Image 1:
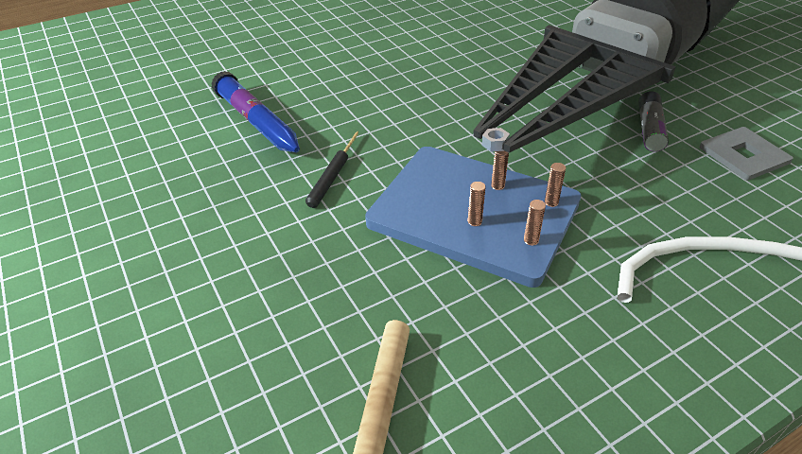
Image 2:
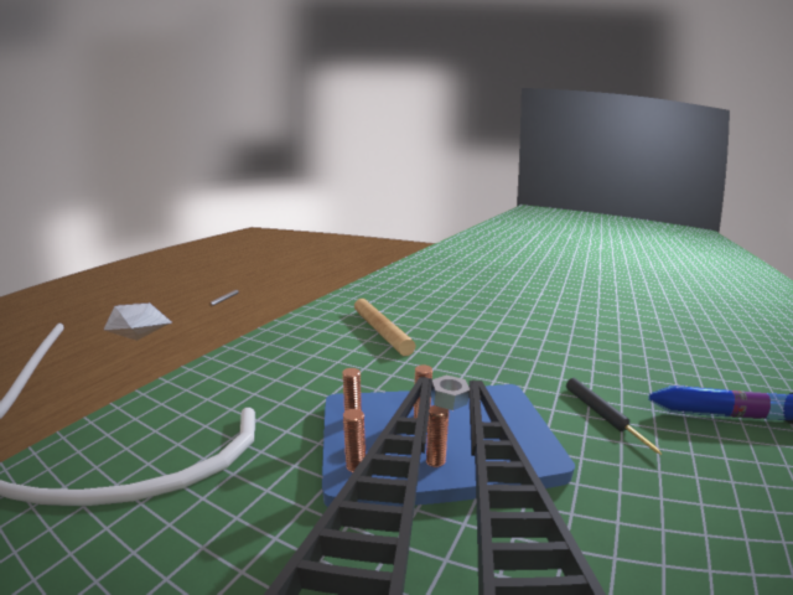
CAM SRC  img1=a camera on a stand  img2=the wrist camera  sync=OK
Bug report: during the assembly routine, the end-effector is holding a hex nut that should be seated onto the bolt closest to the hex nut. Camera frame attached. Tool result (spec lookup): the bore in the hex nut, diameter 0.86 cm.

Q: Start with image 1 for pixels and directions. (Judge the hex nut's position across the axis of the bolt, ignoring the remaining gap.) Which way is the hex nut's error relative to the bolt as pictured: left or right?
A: Left
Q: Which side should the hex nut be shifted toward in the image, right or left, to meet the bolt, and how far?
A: Right, 4 mm
